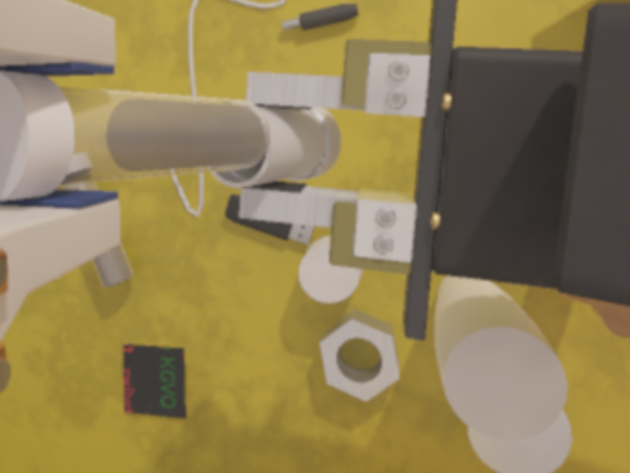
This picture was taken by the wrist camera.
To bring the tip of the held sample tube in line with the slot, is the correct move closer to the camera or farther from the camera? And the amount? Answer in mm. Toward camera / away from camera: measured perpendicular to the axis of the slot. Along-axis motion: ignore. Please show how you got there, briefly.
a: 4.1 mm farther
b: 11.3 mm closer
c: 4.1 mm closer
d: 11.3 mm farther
Tip at (242, 134), slot at (235, 146)
Gap along the axis ≈ 2.0 mm
Pushed straight in, it lands at (246, 134)
Its miss has a component of 11.5 px closer to the camera
Scale that way ≈ 2.83 px/mm
Offset = 11.5 / 2.83 = 4.1 mm
So: a
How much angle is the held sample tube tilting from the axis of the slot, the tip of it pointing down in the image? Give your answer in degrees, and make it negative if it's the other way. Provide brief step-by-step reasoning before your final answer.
Tip at (242, 134)
50 mm back along its center line: (116, 135)
If it were straight, that would be at (123, 141)
The difference has a component of 6.2 px up in the image
At about 4.44 px/mm, that's 6.2 / 4.44 = 1.4 mm
Its rear end leans asin(1.4 / 50) = 2° that way, so its tip points down in the image
So: +2
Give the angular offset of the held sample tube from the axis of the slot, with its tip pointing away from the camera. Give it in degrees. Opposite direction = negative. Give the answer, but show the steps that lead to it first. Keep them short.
If it were straight, the held sample tube would be seen about 33° from end-on
It's seen about 35° from end-on
Its rear end leans 35 - 33 = 2° farther from the camera, so its tip points closer to the camera
So: -2
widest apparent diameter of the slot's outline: 72 px
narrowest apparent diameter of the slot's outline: 60 px
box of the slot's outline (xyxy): [206, 110, 266, 182]
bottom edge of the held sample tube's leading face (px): (244, 165)
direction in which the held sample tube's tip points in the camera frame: [0.59, -0.03, 0.81]
